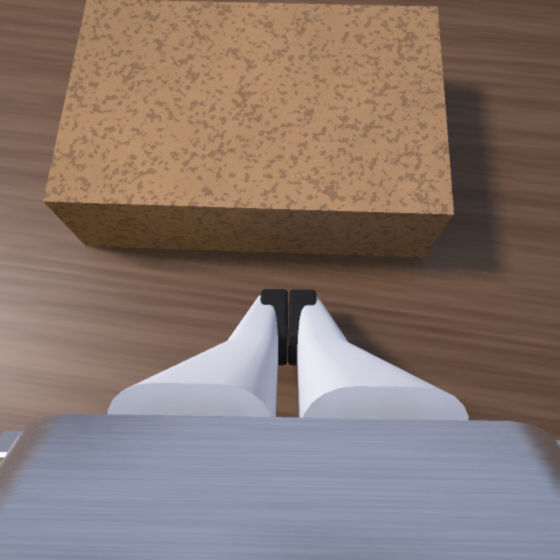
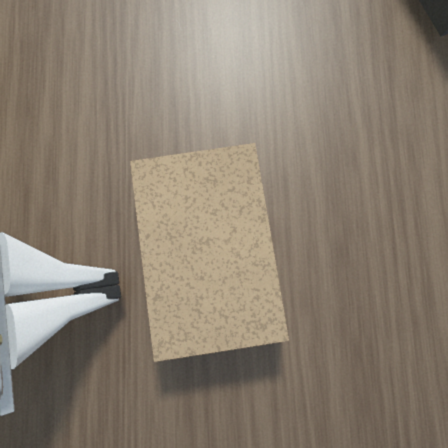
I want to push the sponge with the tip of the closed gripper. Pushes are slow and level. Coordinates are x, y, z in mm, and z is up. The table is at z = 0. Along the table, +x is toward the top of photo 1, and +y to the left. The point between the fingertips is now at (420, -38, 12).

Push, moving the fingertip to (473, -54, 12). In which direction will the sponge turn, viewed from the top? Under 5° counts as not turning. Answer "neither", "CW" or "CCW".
CCW
